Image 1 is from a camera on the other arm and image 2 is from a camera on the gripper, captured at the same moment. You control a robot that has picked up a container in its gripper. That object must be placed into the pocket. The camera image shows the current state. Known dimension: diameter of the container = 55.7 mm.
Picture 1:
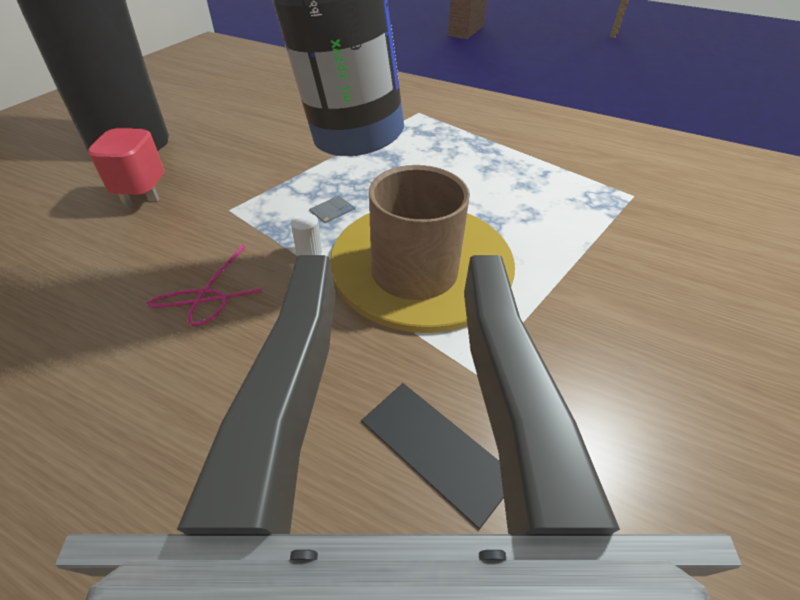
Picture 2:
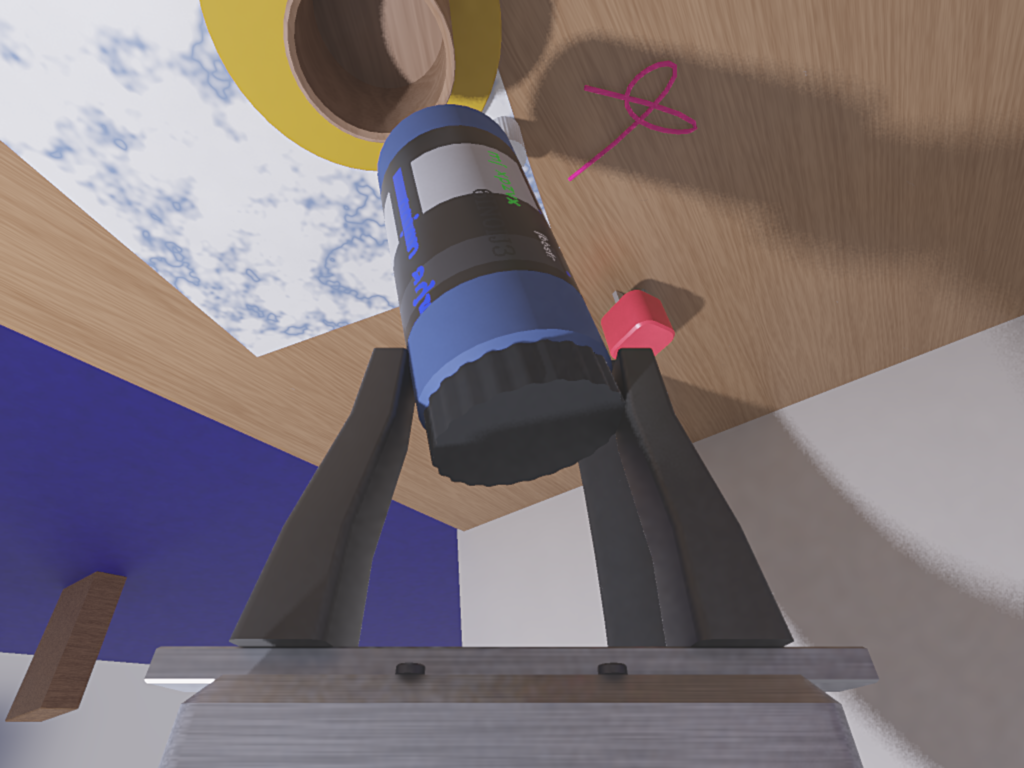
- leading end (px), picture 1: (359, 134)
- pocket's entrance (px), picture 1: (419, 190)
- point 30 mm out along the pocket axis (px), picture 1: (421, 146)
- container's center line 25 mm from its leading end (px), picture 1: (350, 92)
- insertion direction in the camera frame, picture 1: [-0.02, 0.70, 0.71]
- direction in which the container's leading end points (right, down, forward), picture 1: [0.13, 0.69, 0.72]
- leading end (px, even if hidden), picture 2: (447, 173)
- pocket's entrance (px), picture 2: (372, 59)
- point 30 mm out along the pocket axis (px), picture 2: (367, 90)
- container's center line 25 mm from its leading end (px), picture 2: (459, 210)
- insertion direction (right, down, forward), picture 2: [-0.11, -0.78, 0.62]
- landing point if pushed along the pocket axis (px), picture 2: (445, 140)
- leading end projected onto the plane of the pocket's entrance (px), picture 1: (361, 176)

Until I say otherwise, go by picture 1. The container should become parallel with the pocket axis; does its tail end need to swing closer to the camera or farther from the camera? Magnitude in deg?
0°

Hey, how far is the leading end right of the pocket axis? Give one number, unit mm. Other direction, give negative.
-37

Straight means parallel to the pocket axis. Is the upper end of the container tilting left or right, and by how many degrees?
Left, 9 degrees

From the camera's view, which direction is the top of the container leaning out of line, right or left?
Left

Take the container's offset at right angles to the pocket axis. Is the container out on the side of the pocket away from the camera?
Yes

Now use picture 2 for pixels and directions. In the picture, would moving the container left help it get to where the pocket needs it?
Yes

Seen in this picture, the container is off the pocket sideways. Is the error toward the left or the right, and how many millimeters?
Toward the right, 31 mm

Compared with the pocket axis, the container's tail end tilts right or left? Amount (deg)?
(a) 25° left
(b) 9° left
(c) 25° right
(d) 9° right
d

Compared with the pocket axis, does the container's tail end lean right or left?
right
